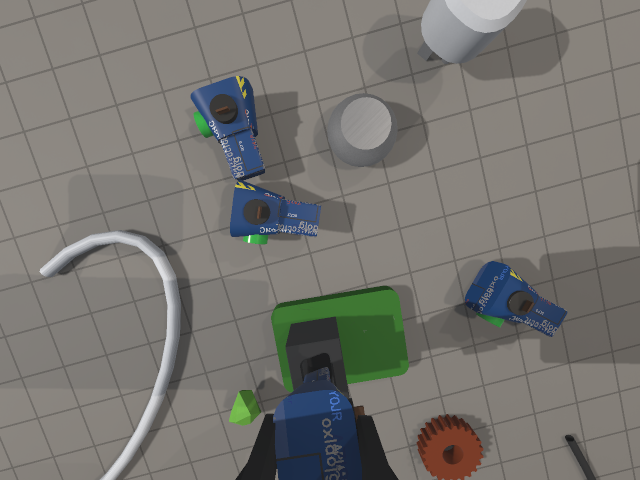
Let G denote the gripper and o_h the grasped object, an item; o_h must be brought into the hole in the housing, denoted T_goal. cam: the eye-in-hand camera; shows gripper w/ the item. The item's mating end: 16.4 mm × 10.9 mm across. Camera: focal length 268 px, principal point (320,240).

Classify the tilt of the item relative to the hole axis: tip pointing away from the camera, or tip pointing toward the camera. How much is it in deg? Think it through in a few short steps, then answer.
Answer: Tip at (318,388)
30 mm back along its center line: (317,425)
If it were straight, that would be at (319,449)
The difference has a component of 21.3 px toward the camera
At about 2.93 px/mm, that's 21.3 / 2.93 = 7.3 mm
Its rear end leans asin(7.3 / 30) = 14° that way, so its tip points away from the camera
Answer: away, 14°

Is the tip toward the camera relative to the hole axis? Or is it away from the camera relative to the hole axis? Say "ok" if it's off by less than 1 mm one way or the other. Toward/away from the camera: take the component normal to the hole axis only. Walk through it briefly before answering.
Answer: Tip at (318,388), hole at (318,374)
Gap along the axis ≈ 6.8 mm
Pushed straight in, it lands at (318,378)
Its miss has a component of 3.6 px away from the camera
Scale that way ≈ 2.1 px/mm
Offset = 3.6 / 2.1 = 1.7 mm
Answer: away

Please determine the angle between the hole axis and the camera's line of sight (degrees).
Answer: 32°

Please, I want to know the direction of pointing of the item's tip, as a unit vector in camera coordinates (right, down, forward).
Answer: [0.01, 0.15, 0.99]
